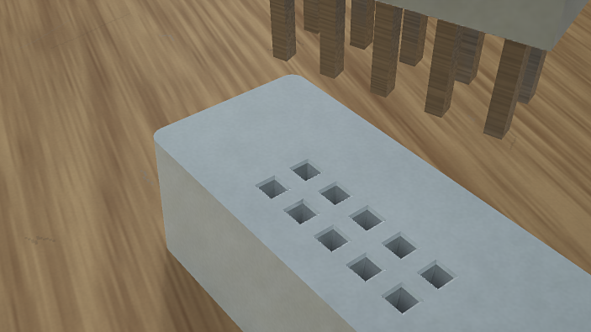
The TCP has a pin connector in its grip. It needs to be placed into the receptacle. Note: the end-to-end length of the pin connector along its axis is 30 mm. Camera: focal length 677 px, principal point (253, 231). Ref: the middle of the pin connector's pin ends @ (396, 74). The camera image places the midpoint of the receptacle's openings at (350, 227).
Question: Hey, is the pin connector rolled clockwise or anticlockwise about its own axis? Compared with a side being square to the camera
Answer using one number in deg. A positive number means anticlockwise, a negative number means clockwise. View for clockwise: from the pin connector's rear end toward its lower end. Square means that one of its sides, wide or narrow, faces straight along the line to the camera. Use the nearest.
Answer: -25
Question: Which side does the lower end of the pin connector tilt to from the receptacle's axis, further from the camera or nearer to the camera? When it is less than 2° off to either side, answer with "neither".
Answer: Further
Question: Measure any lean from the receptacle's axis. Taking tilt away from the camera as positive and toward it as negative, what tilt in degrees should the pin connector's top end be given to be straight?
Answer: +4°
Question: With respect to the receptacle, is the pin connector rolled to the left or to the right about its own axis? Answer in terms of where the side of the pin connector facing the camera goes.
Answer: Right
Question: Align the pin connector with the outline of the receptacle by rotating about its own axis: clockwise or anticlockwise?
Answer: Clockwise
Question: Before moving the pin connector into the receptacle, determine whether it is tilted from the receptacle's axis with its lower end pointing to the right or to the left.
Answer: Right
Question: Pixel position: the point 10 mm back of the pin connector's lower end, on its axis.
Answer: (403, 8)
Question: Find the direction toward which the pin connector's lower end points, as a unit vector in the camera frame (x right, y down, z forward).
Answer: [0.08, 0.66, 0.75]
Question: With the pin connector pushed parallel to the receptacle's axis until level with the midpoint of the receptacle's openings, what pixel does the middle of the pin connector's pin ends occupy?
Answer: (368, 229)
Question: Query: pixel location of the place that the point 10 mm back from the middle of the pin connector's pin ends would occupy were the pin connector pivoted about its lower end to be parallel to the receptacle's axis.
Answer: (409, 6)
